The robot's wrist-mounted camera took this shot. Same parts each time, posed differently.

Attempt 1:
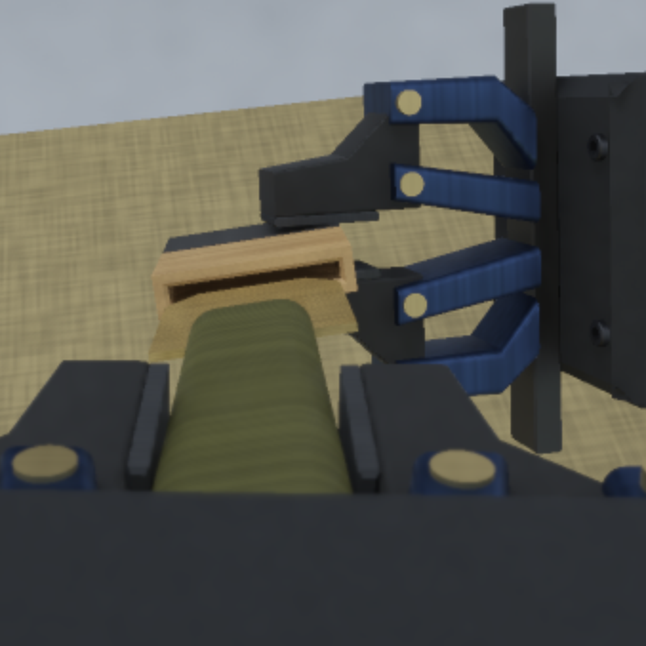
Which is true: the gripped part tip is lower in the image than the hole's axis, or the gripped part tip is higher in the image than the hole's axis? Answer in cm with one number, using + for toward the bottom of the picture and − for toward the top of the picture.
-0.1

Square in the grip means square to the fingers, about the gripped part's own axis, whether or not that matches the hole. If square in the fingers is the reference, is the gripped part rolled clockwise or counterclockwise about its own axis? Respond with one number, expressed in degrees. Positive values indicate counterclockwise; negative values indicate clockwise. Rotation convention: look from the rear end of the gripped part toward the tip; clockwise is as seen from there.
+9.4

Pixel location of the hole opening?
(254, 283)

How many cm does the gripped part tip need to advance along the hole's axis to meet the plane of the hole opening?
Unclear when looking along the axis: about 0 to 0.9 cm. A look from the side would settle it.

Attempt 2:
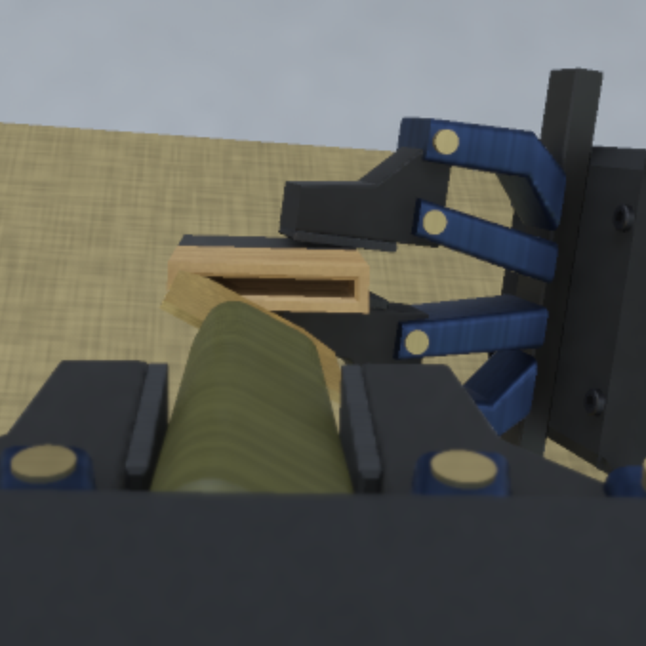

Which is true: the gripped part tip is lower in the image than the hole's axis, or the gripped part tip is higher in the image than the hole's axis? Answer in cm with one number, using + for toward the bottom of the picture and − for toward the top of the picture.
+0.2

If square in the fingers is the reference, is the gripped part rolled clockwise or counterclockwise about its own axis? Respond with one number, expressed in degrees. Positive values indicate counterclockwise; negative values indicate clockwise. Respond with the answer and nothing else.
-27.7

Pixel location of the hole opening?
(268, 287)

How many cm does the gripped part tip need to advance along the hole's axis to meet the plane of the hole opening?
Unclear when looking along the axis: about 0 to 0.9 cm. A look from the side would settle it.

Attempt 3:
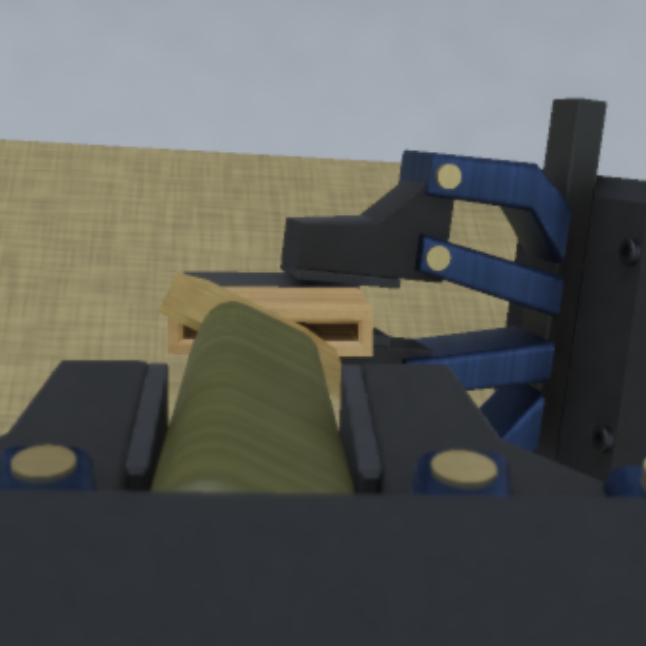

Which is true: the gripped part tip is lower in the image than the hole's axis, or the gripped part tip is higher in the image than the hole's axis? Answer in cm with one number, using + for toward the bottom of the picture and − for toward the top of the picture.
-0.5

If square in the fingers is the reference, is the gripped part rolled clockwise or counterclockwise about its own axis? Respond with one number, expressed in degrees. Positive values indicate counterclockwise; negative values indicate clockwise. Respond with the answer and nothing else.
-25.3

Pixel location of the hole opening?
(270, 331)

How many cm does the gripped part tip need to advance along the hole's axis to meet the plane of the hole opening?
Unclear when looking along the axis: about 0 to 0.6 cm. A look from the side would settle it.
